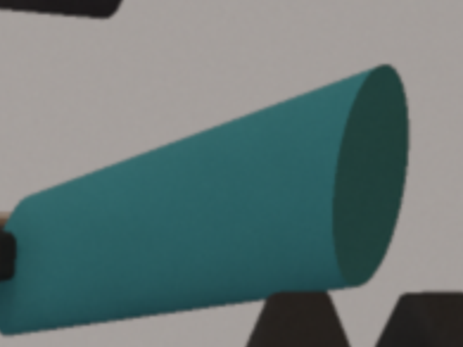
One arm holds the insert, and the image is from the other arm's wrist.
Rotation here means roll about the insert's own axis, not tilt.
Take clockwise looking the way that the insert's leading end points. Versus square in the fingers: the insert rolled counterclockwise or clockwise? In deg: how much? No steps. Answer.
15 degrees counterclockwise
